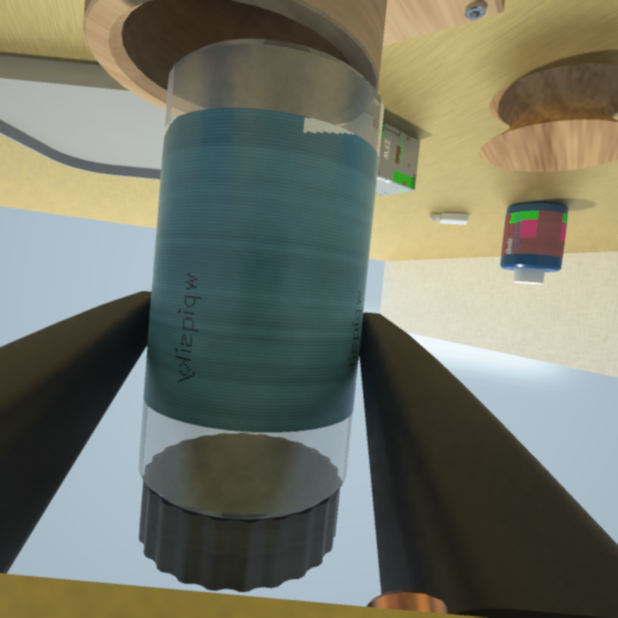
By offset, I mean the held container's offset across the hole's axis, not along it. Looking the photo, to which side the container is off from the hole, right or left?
Right
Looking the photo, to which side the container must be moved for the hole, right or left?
Left
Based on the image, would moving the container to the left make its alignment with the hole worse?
No
